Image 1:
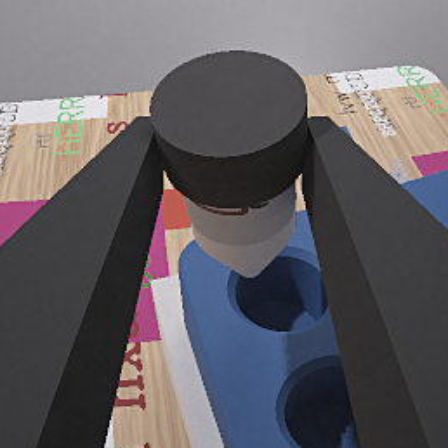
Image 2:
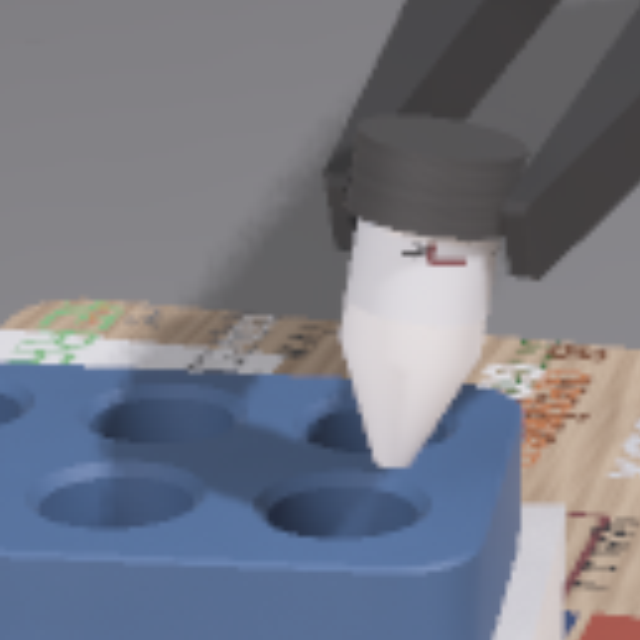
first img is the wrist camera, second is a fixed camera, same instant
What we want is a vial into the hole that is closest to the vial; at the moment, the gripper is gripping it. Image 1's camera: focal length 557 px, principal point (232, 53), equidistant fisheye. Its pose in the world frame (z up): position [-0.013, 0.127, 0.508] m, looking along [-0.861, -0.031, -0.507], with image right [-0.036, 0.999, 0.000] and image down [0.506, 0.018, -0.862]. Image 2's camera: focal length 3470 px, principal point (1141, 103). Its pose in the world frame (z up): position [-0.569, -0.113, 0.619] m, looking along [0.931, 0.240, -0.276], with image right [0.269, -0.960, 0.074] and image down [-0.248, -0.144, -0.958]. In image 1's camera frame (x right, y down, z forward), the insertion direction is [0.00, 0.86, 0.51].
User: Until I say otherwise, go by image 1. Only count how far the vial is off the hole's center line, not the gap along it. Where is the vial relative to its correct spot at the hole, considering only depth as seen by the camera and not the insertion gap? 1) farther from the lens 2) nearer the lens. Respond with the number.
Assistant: 2

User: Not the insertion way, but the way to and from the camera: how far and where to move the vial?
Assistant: 0.9 mm farther from the camera

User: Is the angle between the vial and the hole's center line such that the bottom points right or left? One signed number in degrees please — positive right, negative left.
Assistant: +5

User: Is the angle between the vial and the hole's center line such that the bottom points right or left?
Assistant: right

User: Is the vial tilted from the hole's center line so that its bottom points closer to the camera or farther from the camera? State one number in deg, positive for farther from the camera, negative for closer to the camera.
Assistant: +7

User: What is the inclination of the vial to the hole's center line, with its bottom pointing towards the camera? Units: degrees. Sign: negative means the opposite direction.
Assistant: -7

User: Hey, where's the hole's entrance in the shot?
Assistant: (283, 287)

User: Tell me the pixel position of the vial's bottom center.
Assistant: (250, 267)

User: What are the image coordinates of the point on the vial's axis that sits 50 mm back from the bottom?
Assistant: (230, 118)

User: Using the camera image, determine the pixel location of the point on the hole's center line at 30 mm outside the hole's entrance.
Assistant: (291, 206)

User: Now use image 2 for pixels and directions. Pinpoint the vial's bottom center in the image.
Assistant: (391, 462)

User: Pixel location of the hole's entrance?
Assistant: (342, 504)

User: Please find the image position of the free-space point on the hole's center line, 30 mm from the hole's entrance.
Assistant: (344, 331)

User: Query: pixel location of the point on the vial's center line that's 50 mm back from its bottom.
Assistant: (438, 166)

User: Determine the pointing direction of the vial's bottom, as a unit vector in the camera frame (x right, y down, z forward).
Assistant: [-0.19, 0.96, 0.19]

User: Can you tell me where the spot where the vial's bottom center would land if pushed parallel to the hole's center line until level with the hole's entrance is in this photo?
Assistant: (391, 512)

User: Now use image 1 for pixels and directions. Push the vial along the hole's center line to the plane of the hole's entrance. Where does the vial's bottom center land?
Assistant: (249, 288)

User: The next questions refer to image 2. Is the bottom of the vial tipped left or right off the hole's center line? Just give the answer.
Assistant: left

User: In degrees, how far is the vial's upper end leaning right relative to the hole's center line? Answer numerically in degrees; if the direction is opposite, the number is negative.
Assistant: +8
